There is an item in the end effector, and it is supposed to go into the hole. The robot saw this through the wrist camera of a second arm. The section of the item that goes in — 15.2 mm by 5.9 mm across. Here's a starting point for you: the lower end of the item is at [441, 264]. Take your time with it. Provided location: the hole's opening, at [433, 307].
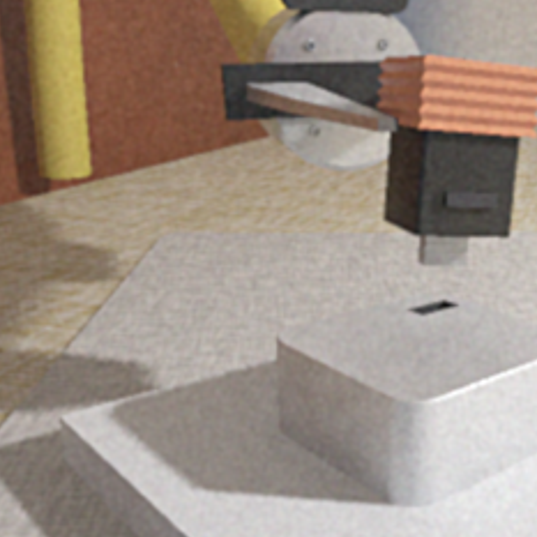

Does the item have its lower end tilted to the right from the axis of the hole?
No

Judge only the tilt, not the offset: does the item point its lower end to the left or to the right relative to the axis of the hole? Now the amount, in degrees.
3° left

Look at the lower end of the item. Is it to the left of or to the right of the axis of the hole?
Right

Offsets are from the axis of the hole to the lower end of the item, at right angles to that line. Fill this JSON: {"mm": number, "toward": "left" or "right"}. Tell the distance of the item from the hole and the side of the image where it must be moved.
{"mm": 2.4, "toward": "left"}

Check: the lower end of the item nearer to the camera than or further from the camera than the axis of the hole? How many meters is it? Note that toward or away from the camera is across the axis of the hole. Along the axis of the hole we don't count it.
Can't tell exactly from this view: probably between 0.0010 m nearer and 0.0100 m further. A closer look or another angle would help.

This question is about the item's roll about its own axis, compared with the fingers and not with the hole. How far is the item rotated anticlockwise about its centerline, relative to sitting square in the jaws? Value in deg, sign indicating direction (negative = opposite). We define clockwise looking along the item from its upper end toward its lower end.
1

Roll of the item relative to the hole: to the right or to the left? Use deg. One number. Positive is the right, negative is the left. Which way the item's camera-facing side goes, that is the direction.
-20

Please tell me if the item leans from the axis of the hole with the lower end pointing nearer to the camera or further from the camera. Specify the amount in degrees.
4° nearer

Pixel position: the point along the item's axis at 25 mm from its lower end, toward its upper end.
[448, 190]

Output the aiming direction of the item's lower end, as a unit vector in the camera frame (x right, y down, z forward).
[-0.09, 0.97, 0.20]

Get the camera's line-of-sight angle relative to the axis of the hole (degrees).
71

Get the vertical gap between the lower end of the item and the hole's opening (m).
0.0147

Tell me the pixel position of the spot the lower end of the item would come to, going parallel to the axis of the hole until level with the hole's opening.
[440, 306]
